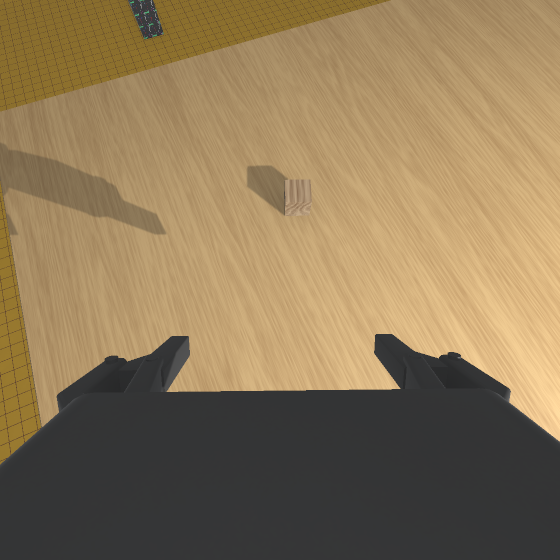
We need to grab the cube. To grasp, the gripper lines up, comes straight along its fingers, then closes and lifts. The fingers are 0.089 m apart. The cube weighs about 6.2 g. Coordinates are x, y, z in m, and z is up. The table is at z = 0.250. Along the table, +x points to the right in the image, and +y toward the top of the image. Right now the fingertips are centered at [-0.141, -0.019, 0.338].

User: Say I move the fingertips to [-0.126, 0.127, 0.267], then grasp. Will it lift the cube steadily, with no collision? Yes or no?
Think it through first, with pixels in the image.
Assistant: Open fingertips: [246, 182] and [349, 182]
Their height above the table: 0.017 m
Way in: clear.
The fingers overlap it by 0.009 m from their tips.
Width at the pads: 0.021 m
Once gripped, the pads press on it head-on.
Weight: about 6.2 g
Center of mass: [297, 198]
The pads can hold that.
Answer: Yes

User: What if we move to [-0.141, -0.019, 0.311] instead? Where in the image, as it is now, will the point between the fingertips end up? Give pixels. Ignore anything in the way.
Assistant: [281, 350]

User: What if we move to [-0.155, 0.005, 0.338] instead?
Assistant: [254, 297]

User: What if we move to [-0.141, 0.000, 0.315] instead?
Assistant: [281, 315]

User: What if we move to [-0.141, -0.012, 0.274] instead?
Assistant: [280, 346]
